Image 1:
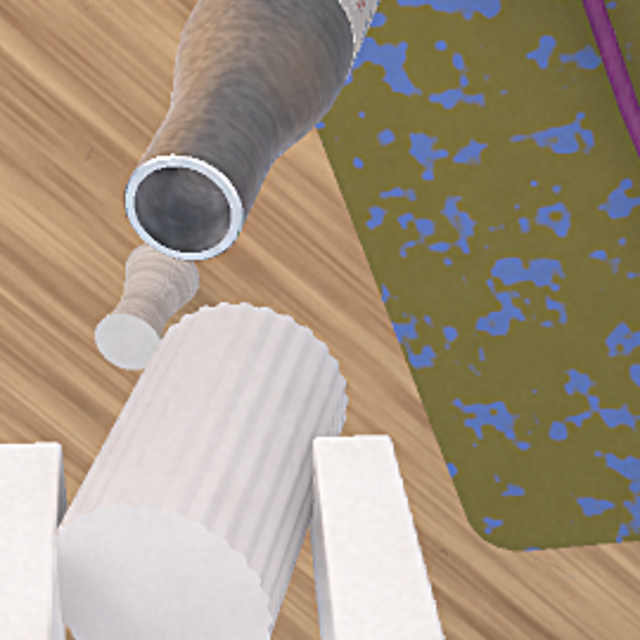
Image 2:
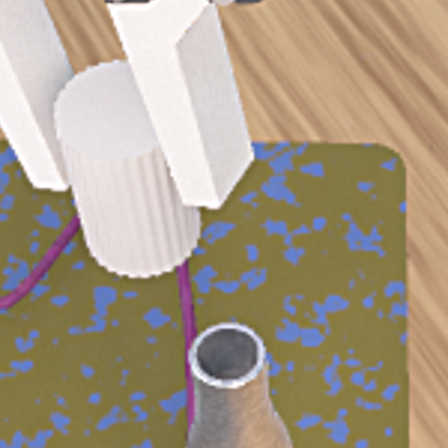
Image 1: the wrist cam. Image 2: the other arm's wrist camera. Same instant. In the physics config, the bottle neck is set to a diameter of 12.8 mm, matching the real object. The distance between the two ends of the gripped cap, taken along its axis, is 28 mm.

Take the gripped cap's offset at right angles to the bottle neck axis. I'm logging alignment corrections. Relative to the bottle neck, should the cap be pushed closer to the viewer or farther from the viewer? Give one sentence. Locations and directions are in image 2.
It should be pushed closer to the viewer.
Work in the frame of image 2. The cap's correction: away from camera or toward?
Toward the camera.
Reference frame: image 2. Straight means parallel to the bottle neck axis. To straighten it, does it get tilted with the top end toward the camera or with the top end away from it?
Top away
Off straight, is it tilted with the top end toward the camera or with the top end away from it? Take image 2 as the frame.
Top toward
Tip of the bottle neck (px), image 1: [182, 210]
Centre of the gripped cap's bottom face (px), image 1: [248, 387]
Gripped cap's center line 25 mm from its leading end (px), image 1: [167, 572]
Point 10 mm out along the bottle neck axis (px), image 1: [154, 262]
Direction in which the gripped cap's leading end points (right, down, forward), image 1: [0.31, -0.50, 0.81]
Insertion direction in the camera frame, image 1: [0.29, -0.54, 0.79]
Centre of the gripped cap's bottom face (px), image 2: [143, 229]
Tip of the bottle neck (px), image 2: [227, 353]
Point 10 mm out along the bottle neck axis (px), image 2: [223, 319]
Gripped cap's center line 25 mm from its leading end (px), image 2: [121, 123]
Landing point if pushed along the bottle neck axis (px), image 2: [160, 322]
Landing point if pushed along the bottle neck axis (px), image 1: [307, 238]
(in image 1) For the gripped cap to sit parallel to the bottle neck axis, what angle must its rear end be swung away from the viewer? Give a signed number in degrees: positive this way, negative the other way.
2
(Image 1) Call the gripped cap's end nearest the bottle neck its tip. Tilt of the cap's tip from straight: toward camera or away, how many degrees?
Away, 2°
